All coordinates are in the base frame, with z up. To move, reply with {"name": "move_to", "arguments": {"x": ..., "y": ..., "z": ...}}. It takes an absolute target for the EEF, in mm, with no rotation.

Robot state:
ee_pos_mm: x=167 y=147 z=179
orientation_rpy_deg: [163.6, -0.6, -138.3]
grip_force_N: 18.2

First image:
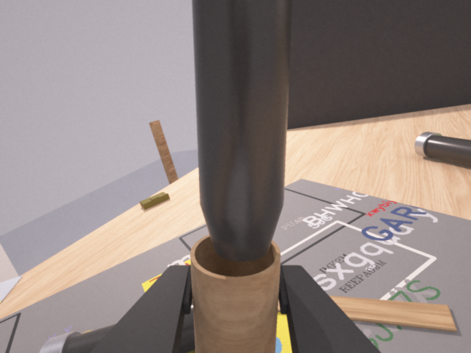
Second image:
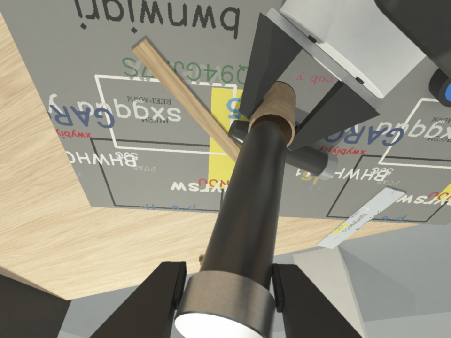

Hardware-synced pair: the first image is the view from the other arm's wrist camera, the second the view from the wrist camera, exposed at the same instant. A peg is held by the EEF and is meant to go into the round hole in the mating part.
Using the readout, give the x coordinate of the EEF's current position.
167 mm
